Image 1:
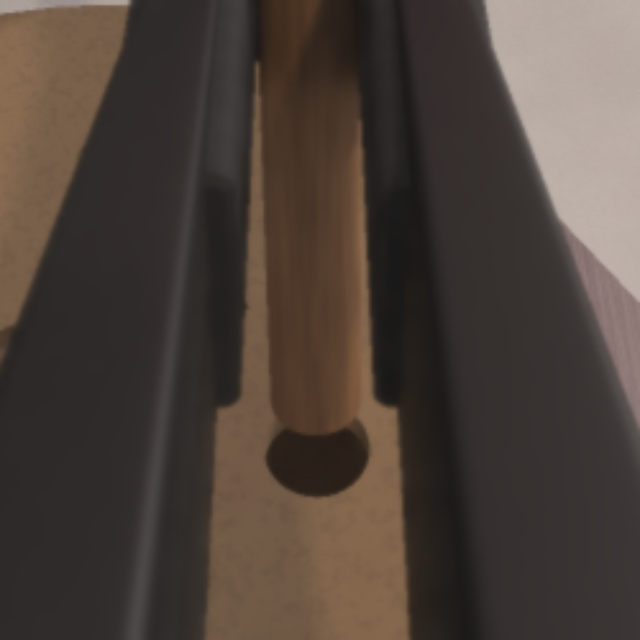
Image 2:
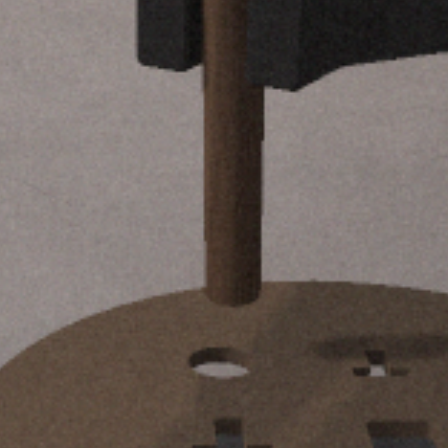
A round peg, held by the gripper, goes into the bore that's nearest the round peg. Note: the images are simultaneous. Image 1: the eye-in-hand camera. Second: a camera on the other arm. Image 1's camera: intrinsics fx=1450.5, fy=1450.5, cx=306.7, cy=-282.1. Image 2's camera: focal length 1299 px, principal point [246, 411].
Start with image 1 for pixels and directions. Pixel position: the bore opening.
[316, 447]
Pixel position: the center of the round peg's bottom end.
[316, 398]
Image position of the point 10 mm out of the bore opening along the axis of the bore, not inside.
[317, 375]
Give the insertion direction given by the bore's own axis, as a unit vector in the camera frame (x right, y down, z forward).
[0.00, 0.89, 0.46]
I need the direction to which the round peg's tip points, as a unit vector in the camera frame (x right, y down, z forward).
[0.02, 0.94, 0.35]
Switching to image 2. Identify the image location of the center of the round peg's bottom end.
[232, 292]
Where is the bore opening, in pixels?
[221, 361]
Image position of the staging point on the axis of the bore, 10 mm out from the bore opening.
[224, 300]
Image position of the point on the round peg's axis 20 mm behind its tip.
[233, 166]
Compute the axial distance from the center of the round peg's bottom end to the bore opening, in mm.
10
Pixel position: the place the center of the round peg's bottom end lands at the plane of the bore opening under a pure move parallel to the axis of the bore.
[229, 355]
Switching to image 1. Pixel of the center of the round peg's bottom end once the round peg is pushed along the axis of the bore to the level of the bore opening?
[315, 472]
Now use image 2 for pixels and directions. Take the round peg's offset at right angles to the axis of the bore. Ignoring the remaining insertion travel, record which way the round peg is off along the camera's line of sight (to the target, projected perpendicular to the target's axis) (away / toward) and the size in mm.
Away, 2 mm
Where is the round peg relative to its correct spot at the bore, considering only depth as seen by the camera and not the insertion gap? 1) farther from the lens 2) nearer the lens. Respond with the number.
1
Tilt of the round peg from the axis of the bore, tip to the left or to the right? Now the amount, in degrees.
2 deg right
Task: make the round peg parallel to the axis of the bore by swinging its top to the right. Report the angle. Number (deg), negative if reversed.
2
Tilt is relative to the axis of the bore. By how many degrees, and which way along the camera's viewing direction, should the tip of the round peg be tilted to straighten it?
7° toward the camera
